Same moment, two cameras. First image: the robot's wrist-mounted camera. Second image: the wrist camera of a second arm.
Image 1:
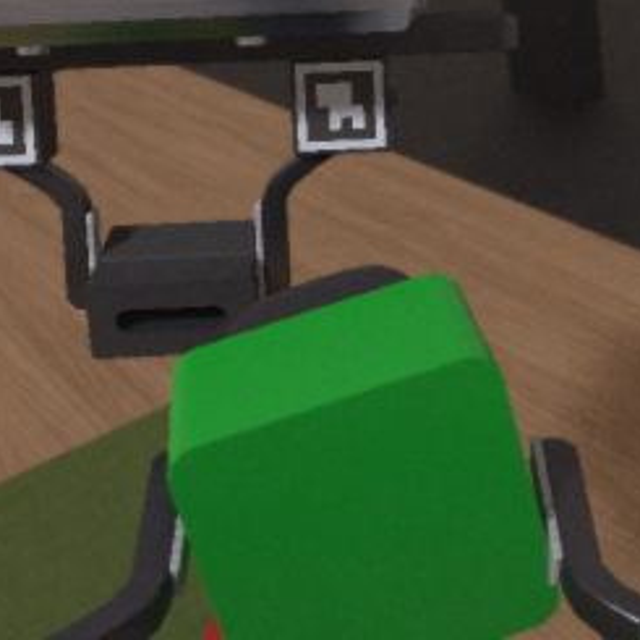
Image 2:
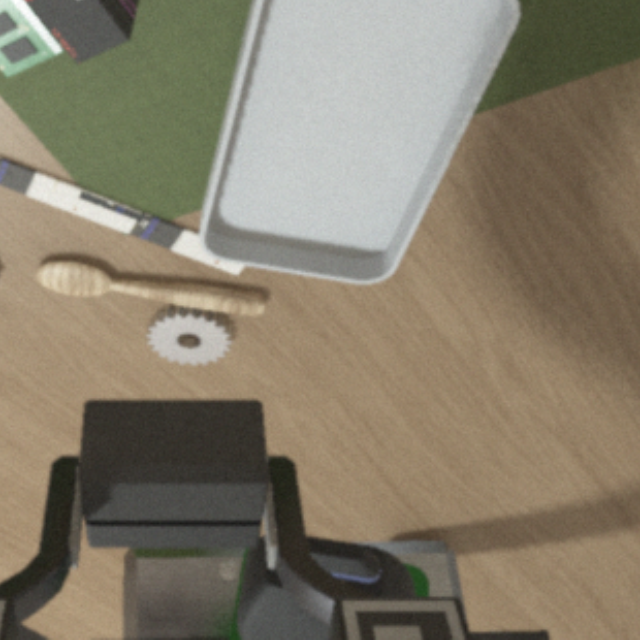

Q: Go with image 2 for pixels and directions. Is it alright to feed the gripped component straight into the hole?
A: Not yet. Swing the gripped component's tail end 8 degrees to the left, pivoting on its tip. Turn it 13 degrees clockwise, as seen from its tail end. Shift the gripped component 25.8 mm to the left and 1.1 mm away from the viewer. Then guide it straight in.

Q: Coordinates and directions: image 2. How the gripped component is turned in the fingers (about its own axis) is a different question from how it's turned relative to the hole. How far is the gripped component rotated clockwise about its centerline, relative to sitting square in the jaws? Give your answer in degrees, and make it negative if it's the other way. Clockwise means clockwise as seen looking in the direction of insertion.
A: -14
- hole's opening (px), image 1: (171,319)
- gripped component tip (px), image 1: (317,286)
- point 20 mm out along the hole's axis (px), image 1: (152,390)
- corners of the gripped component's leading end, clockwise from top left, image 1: (277,291), (352,267), (356,282), (282,306)
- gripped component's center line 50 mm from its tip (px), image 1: (358,474)
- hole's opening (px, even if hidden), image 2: (173,506)
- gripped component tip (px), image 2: (323,546)
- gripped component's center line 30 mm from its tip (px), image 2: (326,621)
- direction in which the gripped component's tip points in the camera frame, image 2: [-0.13, -0.76, -0.64]
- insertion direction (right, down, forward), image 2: [0.00, -0.74, -0.67]
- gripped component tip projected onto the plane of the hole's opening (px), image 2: (325,541)
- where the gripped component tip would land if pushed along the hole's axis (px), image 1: (317,281)

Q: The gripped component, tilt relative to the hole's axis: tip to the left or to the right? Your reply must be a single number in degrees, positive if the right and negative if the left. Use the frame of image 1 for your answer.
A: -7

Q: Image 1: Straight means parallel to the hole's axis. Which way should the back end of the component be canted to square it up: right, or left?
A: It should be canted left.

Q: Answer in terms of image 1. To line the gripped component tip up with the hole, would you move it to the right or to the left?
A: left

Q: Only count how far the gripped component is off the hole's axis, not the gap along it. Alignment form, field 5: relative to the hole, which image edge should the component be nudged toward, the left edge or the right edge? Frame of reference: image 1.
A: Left edge
